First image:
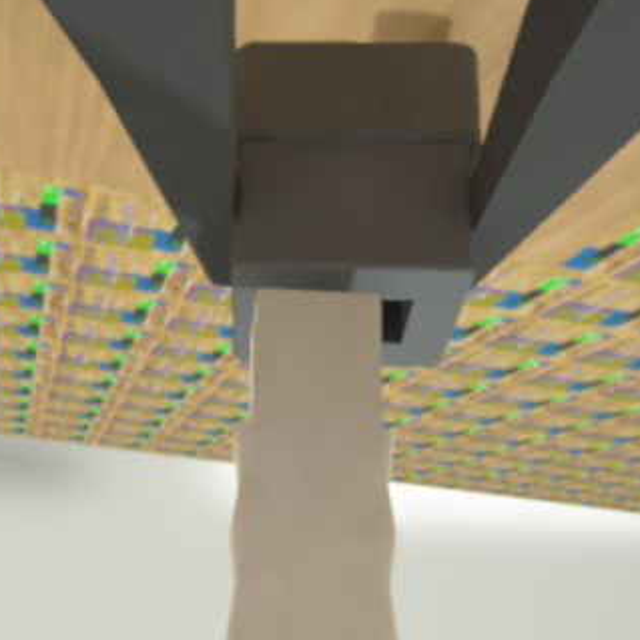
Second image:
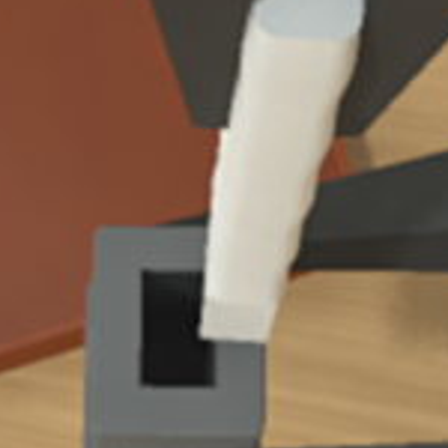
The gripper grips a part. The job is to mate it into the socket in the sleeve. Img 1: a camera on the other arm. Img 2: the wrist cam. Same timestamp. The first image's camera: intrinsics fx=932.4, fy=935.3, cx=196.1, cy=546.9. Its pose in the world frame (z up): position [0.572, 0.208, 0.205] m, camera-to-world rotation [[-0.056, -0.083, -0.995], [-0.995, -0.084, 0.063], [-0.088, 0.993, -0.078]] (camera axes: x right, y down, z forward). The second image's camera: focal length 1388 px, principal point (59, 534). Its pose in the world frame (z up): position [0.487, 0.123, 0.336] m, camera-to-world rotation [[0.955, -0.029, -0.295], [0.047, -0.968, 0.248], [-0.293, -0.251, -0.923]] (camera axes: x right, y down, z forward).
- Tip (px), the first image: (313, 310)
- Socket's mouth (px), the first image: (343, 321)
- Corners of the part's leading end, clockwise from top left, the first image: (259, 288), (377, 294), (364, 330), (254, 325)
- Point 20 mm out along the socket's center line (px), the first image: (341, 454)
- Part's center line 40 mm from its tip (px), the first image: (310, 613)
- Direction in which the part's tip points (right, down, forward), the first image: [0.05, -0.94, 0.33]
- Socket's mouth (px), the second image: (178, 328)
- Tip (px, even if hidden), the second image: (236, 288)
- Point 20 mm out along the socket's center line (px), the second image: (185, 269)
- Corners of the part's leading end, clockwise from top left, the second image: (210, 236), (270, 240), (264, 341), (202, 336)
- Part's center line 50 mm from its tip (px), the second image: (278, 99)
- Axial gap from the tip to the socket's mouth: 3.6 mm
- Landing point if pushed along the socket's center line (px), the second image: (234, 298)
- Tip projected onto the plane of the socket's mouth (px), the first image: (314, 286)
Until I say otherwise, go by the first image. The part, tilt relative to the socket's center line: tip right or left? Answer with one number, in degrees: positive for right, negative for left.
-1
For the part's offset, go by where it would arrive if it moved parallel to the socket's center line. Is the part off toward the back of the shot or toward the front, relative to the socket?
Toward the front
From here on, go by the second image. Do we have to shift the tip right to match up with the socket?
No
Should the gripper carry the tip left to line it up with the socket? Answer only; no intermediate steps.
Yes
